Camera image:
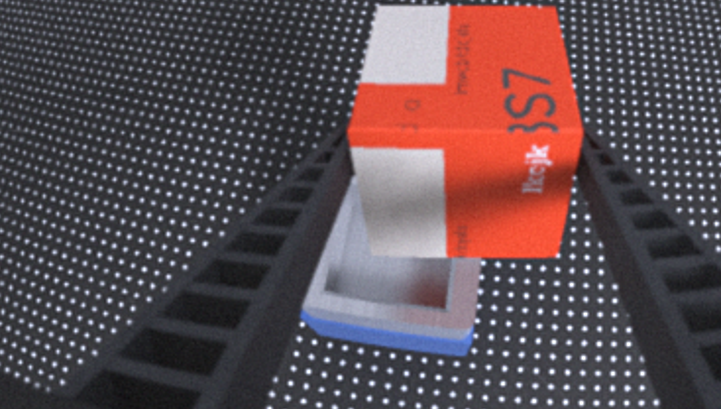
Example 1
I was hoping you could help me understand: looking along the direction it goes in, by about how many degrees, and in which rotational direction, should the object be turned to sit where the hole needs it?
5° clockwise
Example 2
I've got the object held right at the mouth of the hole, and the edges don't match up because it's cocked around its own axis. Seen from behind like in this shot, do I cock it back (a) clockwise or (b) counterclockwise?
a
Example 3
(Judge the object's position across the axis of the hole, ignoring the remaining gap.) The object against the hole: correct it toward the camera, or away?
away
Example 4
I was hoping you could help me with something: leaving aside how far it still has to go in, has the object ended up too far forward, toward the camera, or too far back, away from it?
forward
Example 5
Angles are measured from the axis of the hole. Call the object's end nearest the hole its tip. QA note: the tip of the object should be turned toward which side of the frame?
Left
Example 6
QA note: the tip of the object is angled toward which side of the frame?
Right
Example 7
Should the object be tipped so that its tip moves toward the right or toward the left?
Its tip should move toward the left.
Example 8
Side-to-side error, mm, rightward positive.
25.3 mm
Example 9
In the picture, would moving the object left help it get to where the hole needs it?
Yes
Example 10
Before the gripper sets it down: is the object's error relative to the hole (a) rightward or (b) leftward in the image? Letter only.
a
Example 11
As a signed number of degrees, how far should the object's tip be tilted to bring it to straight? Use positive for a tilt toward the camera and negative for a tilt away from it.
-17°
